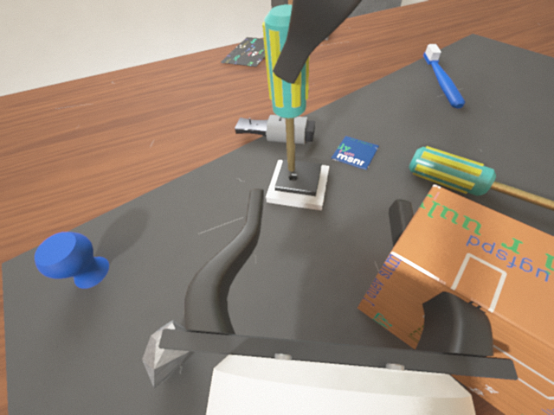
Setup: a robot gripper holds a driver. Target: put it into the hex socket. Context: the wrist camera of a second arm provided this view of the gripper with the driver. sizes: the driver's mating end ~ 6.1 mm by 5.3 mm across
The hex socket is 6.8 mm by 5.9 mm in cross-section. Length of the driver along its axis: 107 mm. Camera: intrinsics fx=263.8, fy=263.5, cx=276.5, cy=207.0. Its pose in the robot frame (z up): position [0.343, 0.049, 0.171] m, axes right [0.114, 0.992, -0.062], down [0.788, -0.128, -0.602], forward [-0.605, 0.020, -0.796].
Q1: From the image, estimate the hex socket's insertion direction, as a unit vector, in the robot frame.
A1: [0.00, 0.00, -1.00]

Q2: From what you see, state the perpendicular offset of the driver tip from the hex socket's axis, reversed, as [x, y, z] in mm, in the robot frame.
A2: [8.9, 0.0, 0.0]

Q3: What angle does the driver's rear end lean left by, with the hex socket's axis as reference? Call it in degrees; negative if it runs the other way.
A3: 1

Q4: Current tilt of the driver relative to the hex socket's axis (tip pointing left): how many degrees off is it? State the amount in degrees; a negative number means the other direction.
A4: -1

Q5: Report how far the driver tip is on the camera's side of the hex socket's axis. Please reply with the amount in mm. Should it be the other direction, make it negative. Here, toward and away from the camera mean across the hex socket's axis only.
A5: -8.8

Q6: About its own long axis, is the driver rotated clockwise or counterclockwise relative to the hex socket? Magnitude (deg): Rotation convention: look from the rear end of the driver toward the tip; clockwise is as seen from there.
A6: Hard to tell from this view: somewhere between 32° clockwise and 10° counterclockwise. A closer look or another angle would help.

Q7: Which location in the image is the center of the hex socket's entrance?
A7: (293,177)

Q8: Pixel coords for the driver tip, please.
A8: (291,169)

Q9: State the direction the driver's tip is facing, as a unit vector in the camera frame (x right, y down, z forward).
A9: [0.07, 0.59, 0.80]

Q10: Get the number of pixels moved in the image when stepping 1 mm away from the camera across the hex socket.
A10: 0.9

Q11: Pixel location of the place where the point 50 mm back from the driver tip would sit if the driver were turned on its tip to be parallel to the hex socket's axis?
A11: (290,114)

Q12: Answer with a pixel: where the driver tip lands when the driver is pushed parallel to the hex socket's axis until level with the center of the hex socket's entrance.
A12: (291,169)

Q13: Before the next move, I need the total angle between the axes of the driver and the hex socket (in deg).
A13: 1°
